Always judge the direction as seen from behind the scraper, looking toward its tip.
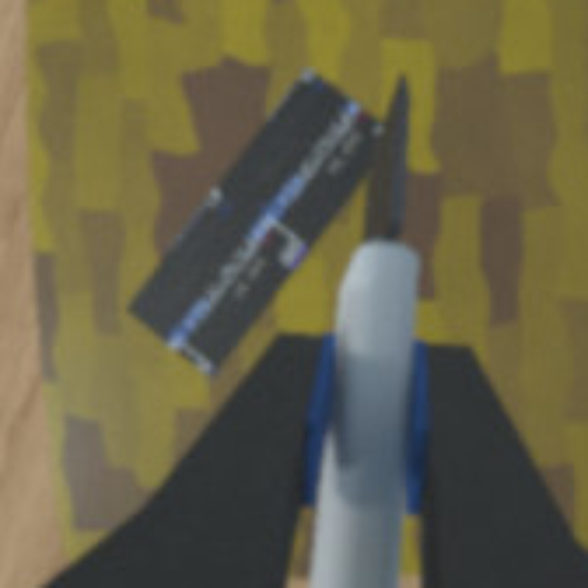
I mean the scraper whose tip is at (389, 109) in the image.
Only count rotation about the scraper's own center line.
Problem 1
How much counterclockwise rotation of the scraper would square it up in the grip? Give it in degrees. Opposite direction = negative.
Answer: +11

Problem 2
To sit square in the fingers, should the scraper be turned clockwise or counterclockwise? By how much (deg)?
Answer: Counterclockwise, 11°
